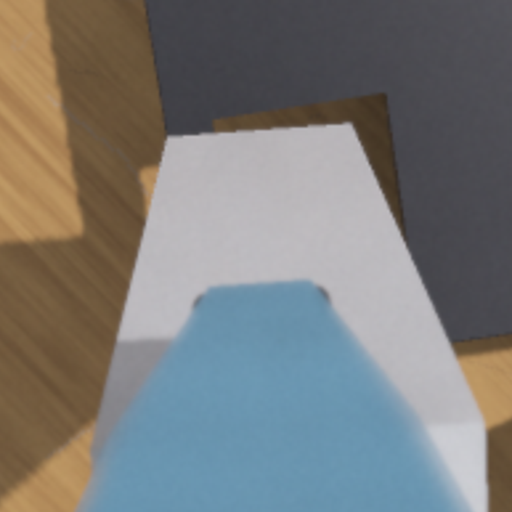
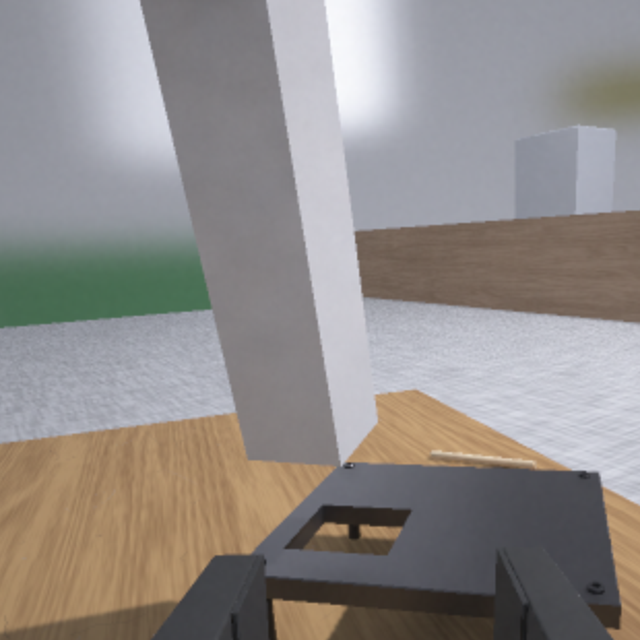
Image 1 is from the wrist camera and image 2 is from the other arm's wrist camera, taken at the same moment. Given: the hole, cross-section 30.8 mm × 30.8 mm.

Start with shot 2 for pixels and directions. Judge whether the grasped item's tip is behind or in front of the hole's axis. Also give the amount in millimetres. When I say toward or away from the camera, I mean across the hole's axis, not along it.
Behind, 2.6 mm
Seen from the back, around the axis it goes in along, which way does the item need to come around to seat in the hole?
Counterclockwise
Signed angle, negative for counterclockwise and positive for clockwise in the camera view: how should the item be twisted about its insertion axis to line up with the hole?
-4.7°
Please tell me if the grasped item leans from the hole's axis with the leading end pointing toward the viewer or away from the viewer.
Away
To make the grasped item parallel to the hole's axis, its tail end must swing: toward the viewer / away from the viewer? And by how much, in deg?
Away, 7.8°
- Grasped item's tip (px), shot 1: (265, 219)
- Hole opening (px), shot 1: (311, 193)
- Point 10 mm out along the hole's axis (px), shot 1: (314, 197)
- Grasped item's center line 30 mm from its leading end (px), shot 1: (269, 272)
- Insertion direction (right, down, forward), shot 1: [0.02, -0.14, 0.99]
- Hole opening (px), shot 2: (351, 527)
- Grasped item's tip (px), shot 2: (315, 439)
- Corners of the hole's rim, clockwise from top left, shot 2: (322, 504), (412, 509), (387, 555), (283, 548)
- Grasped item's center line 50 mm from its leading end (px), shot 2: (284, 265)
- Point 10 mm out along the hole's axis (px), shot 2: (349, 497)
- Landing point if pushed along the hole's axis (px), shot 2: (324, 527)
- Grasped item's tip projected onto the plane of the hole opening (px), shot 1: (263, 204)
